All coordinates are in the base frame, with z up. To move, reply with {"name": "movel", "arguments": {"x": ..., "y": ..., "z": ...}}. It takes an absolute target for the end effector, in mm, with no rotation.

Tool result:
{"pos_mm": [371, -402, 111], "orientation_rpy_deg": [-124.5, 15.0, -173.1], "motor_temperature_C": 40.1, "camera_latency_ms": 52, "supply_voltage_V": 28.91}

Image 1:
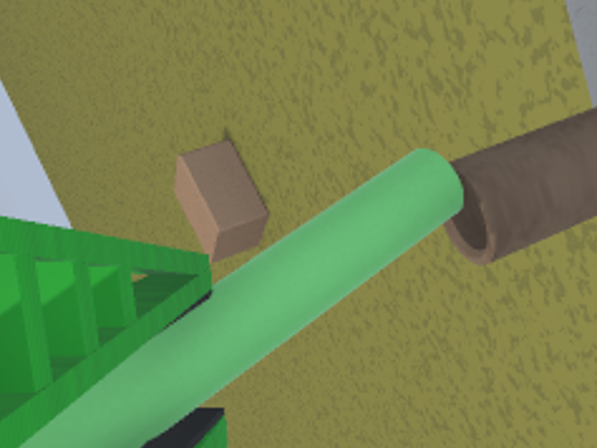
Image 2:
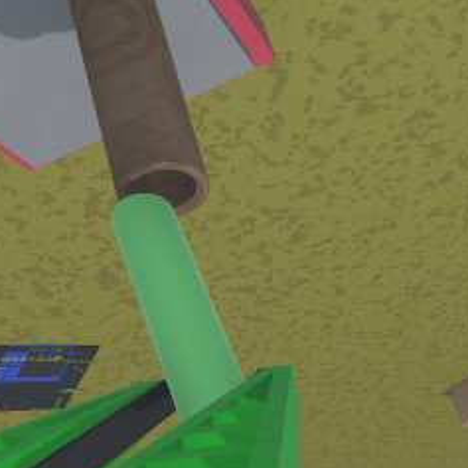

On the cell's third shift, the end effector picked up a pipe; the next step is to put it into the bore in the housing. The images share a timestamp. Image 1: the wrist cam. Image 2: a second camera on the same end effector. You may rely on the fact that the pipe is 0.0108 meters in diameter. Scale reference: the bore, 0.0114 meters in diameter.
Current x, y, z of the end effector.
[371, -402, 111]
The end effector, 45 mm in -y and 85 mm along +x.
{"name": "movel", "arguments": {"x": 456, "y": -447, "z": 111}}
